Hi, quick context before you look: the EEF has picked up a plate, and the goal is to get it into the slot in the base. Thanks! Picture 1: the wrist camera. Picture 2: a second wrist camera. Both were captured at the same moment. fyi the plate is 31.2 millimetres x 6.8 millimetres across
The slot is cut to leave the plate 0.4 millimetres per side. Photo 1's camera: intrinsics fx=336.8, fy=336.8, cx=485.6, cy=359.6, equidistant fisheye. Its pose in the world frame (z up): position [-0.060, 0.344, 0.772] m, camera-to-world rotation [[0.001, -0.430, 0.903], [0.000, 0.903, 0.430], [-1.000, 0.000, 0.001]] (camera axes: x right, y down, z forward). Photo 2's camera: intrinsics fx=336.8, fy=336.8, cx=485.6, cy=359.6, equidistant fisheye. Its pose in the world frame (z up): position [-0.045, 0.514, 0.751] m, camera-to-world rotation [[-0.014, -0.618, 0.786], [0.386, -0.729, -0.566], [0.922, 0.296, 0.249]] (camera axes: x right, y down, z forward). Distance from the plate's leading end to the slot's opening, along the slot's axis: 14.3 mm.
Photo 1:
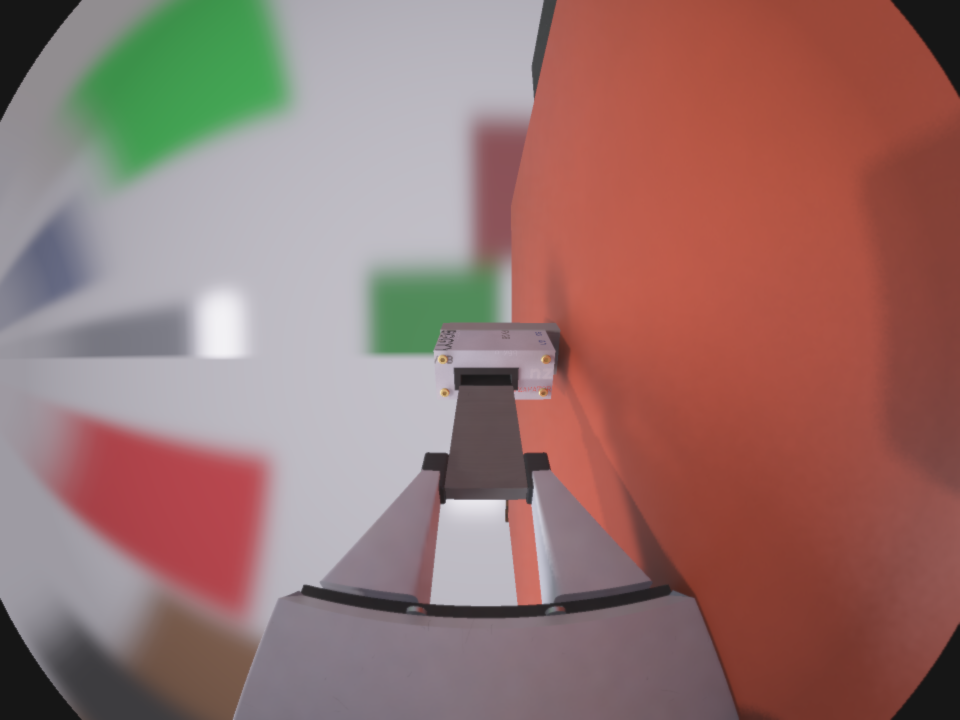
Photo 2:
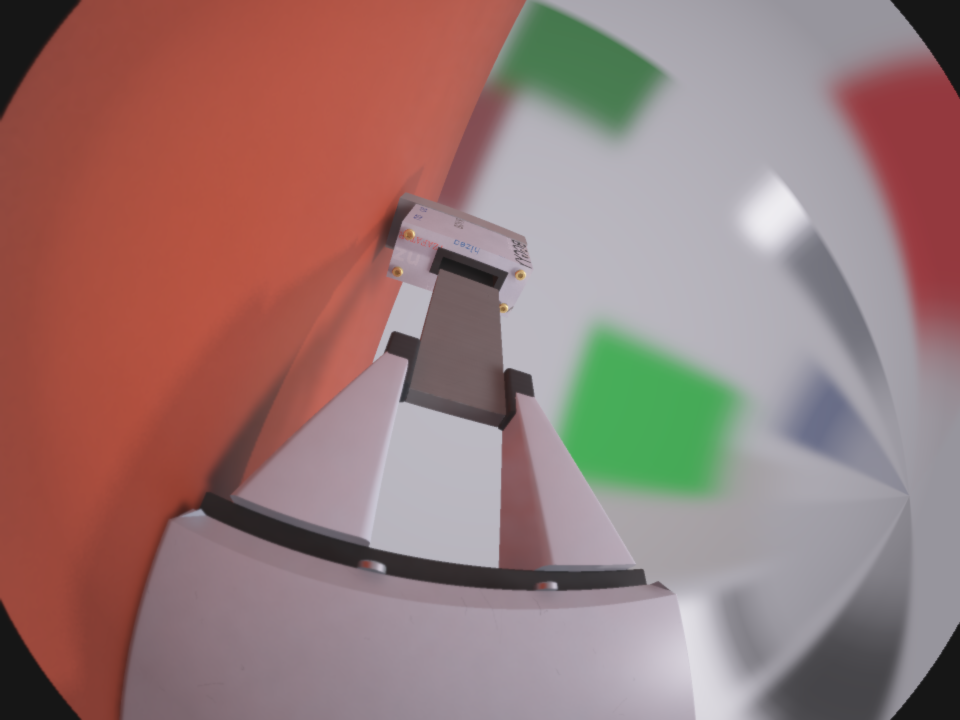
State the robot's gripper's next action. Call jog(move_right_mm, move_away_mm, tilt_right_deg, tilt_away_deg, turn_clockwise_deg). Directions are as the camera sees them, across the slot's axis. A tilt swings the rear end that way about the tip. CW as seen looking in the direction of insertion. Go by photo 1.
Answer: jog(0.0, 0.1, 0, 0, 0)
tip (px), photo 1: [486, 390]
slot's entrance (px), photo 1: [486, 379]
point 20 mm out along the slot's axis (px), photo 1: [486, 395]
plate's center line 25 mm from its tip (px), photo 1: [486, 413]
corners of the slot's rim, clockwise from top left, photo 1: [460, 374], [511, 374], [511, 385], [460, 385]
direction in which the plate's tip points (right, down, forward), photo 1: [0.00, -0.40, 0.92]
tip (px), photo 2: [467, 284]
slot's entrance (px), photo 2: [468, 272]
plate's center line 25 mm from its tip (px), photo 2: [464, 310]
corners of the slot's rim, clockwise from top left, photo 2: [443, 256], [498, 276], [493, 288], [438, 268]
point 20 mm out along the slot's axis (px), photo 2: [466, 289]
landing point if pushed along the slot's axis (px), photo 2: [468, 272]
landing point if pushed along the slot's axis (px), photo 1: [486, 379]

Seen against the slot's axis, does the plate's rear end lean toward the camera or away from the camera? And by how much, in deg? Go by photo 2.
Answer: 0°

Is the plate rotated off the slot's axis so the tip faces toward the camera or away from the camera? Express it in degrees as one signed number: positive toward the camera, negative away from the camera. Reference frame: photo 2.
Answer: 0
